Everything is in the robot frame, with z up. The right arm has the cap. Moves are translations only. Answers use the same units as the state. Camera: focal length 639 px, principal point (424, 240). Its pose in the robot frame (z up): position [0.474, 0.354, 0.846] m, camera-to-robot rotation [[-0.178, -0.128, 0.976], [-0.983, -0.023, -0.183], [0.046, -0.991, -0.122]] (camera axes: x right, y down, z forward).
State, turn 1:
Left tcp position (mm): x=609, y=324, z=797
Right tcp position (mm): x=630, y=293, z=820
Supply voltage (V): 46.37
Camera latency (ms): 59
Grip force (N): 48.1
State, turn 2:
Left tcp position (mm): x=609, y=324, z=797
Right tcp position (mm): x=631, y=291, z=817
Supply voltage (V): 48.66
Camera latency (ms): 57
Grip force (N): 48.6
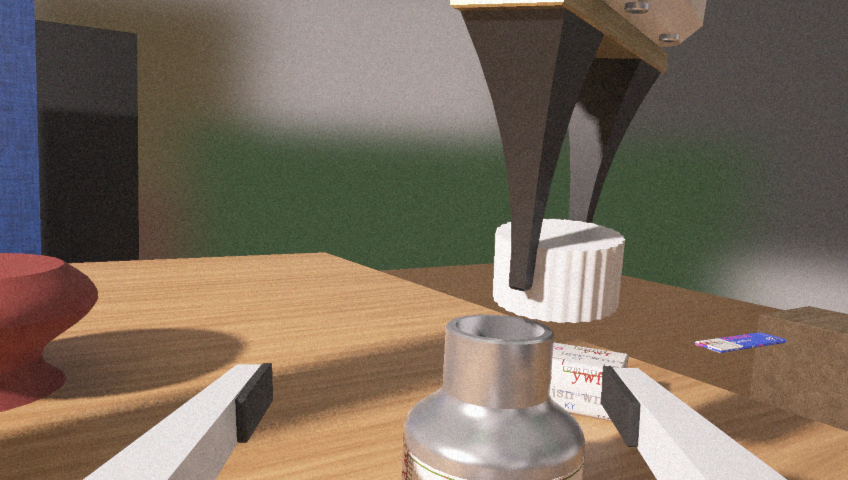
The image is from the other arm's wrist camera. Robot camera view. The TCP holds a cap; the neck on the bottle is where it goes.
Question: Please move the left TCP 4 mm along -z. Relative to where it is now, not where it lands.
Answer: x=0, y=0, z=-4
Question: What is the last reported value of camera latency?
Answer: 57 ms
